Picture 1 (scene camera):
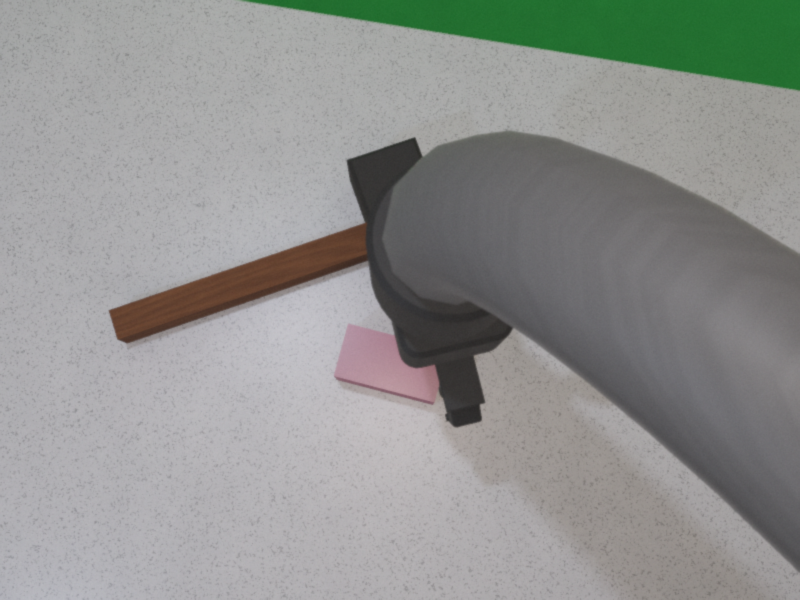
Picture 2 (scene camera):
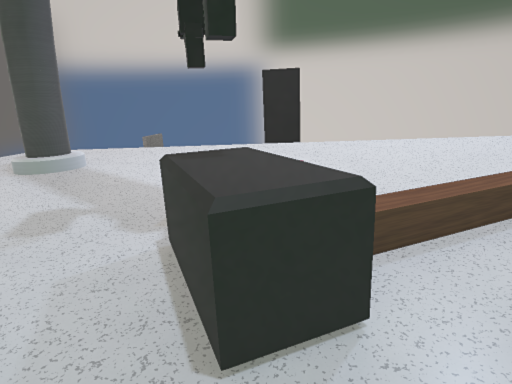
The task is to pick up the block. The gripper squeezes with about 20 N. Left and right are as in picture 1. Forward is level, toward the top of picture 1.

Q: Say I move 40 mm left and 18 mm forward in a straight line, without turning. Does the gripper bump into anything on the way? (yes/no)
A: no
